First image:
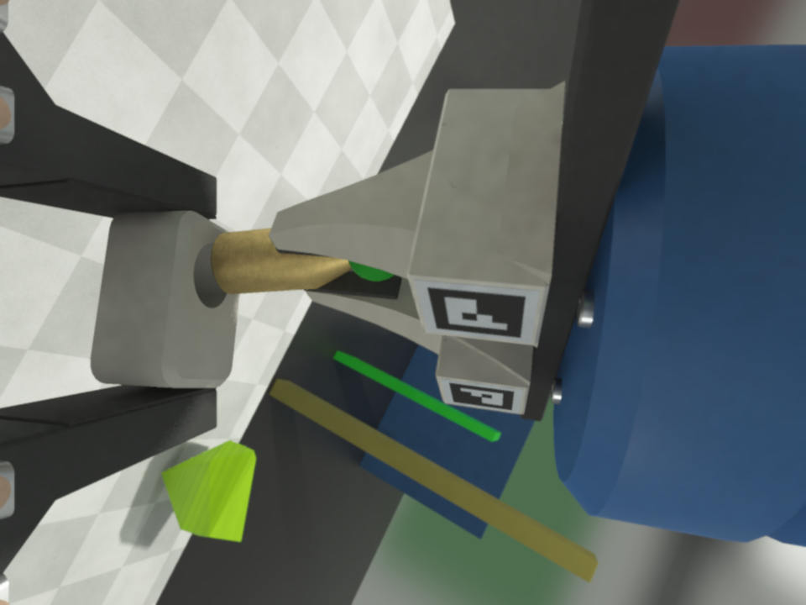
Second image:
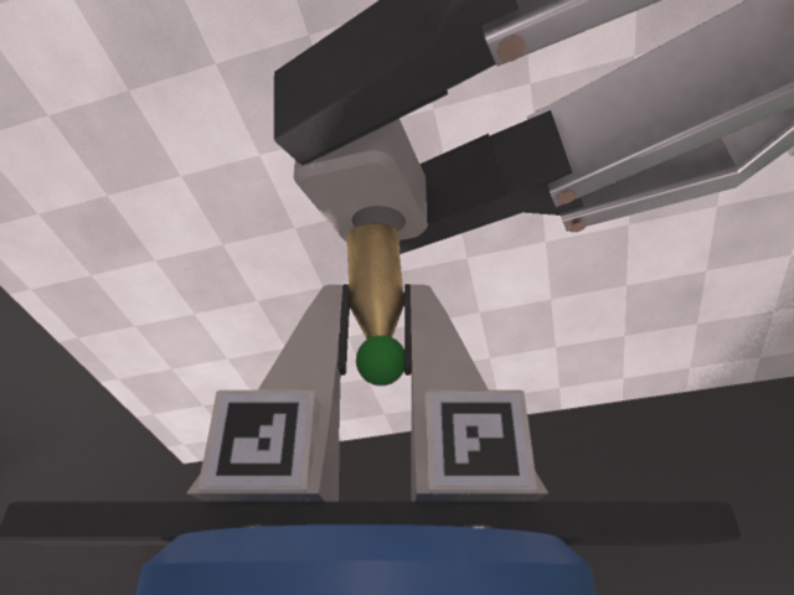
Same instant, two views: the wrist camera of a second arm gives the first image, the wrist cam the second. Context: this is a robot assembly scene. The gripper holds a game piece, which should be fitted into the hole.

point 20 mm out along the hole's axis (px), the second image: [377, 297]
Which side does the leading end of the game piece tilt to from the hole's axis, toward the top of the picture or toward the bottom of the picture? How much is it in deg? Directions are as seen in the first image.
down, 4°
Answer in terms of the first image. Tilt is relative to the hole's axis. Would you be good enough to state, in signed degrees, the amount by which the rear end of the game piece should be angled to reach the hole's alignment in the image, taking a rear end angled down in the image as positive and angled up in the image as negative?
+4°
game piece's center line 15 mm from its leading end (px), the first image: [295, 257]
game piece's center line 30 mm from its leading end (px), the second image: [380, 353]
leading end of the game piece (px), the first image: [228, 263]
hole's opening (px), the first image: [212, 275]
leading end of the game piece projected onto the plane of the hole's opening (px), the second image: [372, 230]
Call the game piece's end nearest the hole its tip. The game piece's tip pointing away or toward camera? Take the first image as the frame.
away
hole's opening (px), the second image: [378, 221]
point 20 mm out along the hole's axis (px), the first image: [308, 276]
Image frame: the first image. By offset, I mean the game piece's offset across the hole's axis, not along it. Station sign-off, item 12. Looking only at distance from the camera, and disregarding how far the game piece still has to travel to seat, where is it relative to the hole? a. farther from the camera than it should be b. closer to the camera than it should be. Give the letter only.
a
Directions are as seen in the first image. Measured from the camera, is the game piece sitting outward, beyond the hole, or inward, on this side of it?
Outward
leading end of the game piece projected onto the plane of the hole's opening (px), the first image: [222, 263]
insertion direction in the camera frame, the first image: [-0.98, -0.02, 0.18]
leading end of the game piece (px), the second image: [372, 235]
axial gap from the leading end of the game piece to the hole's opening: 1.3 mm
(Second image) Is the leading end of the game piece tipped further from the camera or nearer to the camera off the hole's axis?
nearer
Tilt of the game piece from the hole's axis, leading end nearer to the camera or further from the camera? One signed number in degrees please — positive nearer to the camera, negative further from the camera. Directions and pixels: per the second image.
2
